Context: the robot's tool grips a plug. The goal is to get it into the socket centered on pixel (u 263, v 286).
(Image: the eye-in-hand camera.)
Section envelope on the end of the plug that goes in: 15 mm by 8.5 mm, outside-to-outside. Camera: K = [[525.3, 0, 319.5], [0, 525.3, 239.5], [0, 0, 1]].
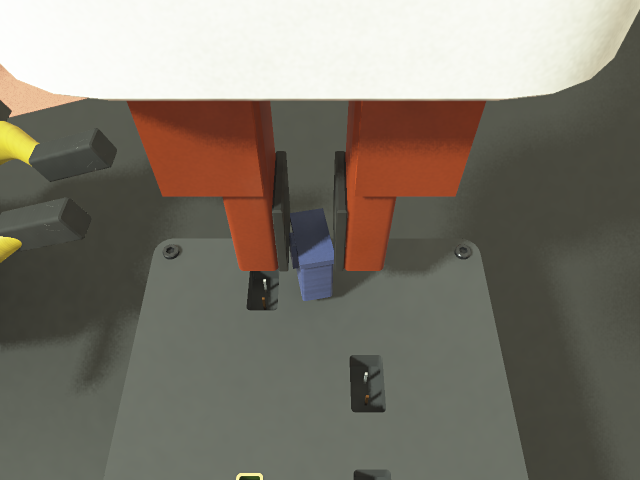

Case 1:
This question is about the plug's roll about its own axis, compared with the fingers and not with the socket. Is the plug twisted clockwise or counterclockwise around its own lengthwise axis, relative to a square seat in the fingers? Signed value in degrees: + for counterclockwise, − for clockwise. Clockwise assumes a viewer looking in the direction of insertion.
11
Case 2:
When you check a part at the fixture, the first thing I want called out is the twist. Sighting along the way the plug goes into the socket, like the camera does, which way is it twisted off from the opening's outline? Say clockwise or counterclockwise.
counterclockwise
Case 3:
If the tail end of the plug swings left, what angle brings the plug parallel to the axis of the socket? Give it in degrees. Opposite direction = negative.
0
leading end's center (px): [312, 276]
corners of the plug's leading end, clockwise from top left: [293, 257], [322, 253], [332, 296], [302, 302]
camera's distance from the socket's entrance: 15.5 cm
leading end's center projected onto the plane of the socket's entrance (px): [313, 285]
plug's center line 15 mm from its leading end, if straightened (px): [312, 247]
